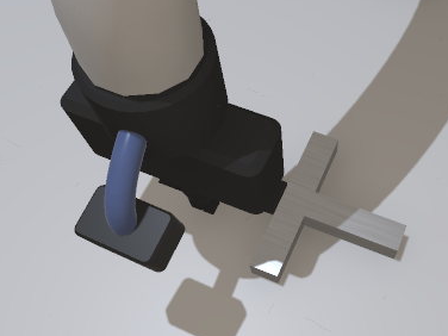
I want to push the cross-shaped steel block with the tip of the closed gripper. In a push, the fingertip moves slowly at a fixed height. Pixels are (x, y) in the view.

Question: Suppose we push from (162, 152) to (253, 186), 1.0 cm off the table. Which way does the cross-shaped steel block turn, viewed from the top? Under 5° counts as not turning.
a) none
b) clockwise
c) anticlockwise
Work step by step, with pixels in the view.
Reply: In the view, it goes mostly right.
The center of mass is at (296, 203).
The push's line passes through the center of mass.
Pushing right, through the center of mass, slides it with almost no turn.
Answer: a
